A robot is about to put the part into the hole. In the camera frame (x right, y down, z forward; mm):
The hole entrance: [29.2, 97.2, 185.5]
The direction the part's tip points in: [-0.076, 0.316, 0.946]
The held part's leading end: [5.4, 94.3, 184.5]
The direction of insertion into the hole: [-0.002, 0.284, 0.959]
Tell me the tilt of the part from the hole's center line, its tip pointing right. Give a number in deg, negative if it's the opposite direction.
-4.2
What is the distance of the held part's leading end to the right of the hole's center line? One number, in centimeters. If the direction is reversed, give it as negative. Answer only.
-2.38
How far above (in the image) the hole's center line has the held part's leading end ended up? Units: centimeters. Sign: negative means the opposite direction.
0.24
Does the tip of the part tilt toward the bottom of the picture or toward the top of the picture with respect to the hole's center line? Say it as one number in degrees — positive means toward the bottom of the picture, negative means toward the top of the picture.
2.0
